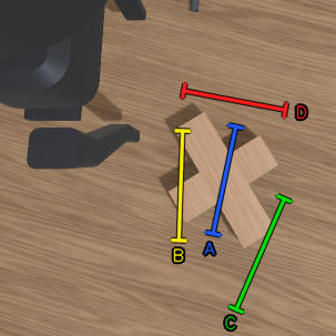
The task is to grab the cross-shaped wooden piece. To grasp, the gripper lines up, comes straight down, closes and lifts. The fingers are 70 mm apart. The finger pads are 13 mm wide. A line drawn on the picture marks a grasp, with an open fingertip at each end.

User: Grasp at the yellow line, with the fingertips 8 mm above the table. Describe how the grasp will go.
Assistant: A finger hits the cross-shaped wooden piece on the way in.
